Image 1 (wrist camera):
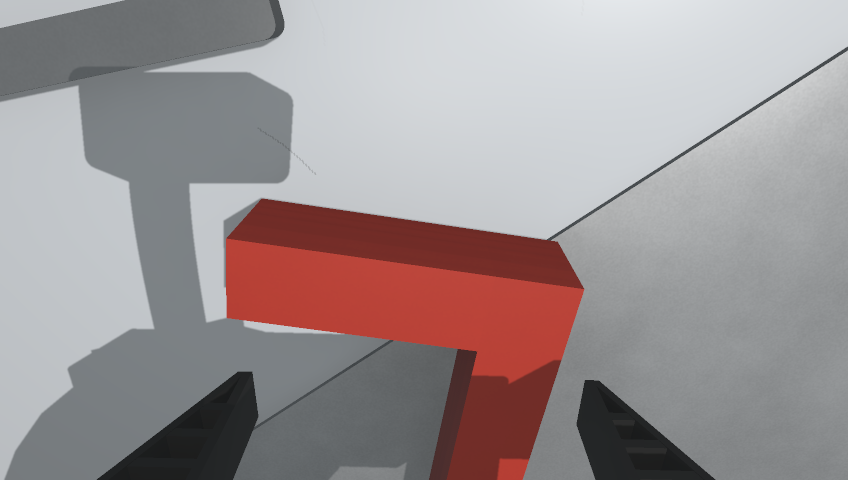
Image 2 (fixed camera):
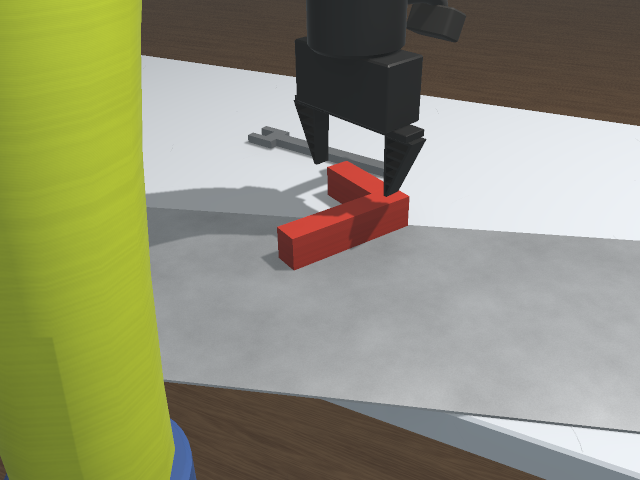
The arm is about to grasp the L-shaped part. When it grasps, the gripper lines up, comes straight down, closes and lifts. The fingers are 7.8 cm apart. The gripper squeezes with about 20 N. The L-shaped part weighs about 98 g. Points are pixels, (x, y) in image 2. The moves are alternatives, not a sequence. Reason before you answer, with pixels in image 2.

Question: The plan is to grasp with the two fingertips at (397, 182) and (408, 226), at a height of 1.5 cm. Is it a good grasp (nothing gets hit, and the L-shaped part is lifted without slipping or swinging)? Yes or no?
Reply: Way in: clear.
The fingers overlap it by 1.3 cm from their tips.
They meet a corner or a slope.
That's too steep for friction to hold.
Answer: No

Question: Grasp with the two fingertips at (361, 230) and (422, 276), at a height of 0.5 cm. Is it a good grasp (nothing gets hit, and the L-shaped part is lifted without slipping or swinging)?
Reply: Way in: a finger hits the L-shaped part at (369, 203).
Answer: No.
